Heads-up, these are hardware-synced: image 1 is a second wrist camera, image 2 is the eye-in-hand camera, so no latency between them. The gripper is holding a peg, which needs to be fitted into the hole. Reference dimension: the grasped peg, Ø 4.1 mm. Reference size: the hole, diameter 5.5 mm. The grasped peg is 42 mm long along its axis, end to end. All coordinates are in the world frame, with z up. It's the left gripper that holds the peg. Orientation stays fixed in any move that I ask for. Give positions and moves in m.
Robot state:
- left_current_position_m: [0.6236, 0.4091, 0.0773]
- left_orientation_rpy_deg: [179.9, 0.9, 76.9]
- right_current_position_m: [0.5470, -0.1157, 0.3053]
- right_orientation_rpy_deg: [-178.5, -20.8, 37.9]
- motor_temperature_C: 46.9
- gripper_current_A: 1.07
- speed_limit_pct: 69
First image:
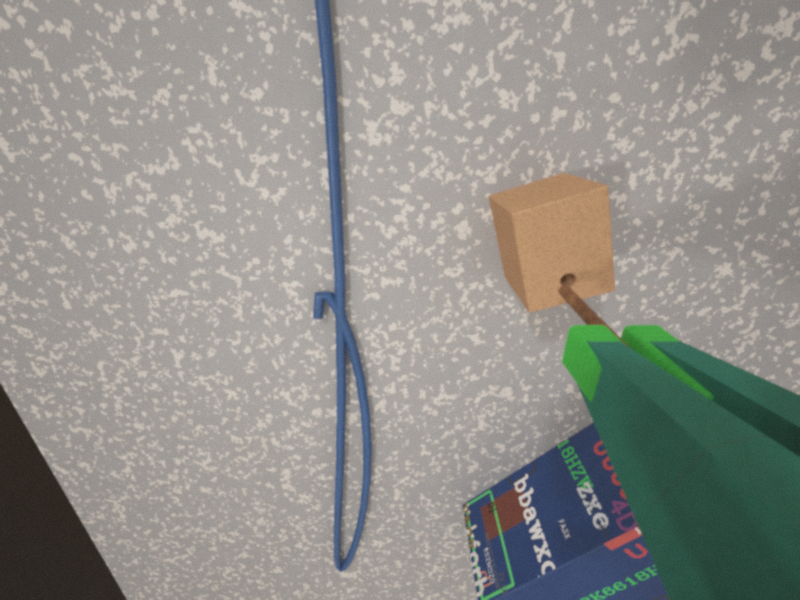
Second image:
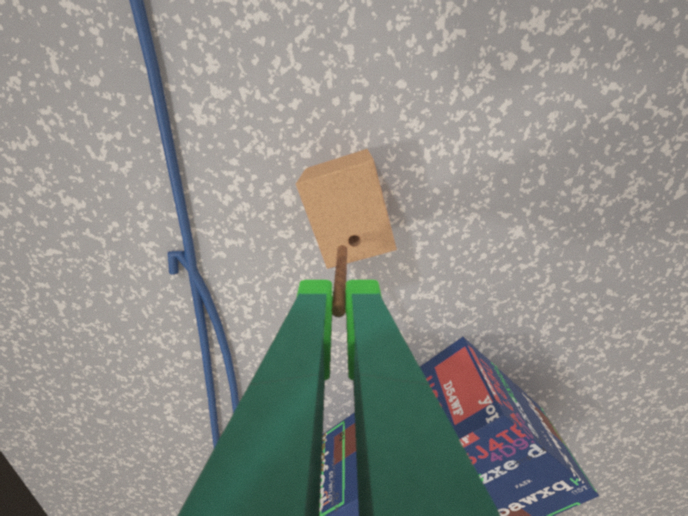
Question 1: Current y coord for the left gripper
0.4091 m

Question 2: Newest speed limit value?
69%
